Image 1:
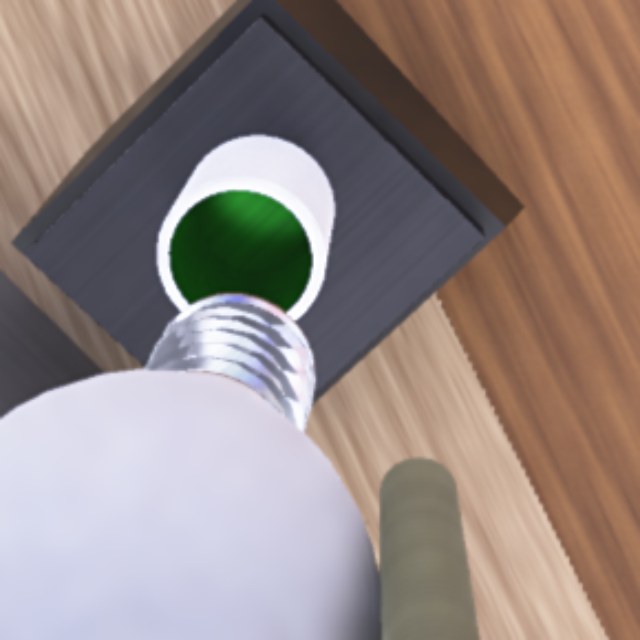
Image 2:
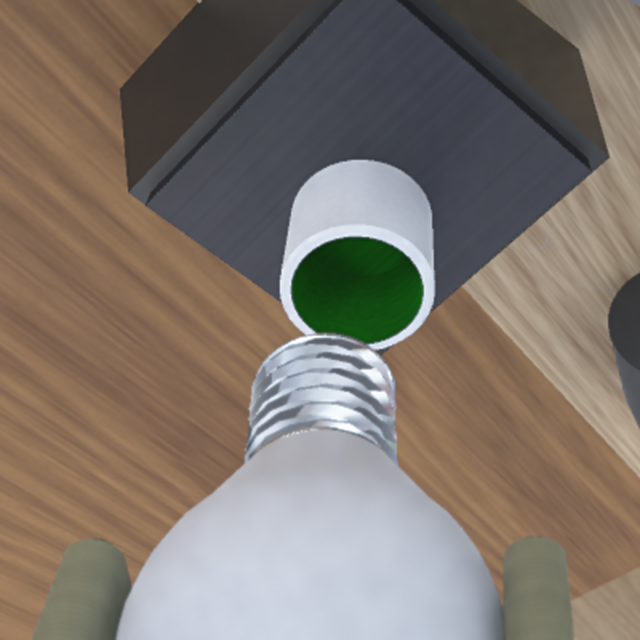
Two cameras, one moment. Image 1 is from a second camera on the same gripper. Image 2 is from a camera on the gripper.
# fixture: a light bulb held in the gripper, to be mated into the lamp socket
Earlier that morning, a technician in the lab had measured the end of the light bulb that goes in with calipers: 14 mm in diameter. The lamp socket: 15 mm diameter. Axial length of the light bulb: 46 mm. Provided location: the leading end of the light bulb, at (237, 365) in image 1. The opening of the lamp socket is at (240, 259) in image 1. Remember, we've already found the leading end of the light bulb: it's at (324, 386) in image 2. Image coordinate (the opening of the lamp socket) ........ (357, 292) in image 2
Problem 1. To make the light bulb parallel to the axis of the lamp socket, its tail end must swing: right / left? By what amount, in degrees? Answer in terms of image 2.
2 deg left

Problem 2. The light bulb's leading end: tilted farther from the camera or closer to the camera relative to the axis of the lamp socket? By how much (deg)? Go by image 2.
0 deg

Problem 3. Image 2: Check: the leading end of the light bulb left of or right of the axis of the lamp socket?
Left

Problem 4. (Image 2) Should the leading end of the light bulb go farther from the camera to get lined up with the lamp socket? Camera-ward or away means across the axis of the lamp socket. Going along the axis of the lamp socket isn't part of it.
Yes

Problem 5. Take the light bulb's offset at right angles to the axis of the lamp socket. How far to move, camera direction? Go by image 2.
1.6 mm away from the camera.

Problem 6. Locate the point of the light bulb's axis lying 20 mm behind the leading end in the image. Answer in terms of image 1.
(180, 514)

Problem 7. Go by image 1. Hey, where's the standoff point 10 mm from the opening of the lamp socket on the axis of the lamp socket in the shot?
(224, 301)

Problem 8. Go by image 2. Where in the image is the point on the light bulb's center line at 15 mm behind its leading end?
(320, 499)

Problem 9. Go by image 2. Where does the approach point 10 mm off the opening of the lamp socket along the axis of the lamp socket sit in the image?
(353, 347)

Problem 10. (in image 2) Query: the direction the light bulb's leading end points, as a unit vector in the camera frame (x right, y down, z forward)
[-0.07, -0.48, 0.87]

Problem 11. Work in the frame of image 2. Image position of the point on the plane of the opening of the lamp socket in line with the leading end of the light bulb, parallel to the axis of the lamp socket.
(334, 278)

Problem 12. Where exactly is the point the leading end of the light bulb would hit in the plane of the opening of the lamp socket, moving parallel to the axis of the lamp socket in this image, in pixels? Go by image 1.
(264, 277)

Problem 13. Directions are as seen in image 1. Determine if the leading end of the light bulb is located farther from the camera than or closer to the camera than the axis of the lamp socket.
Farther
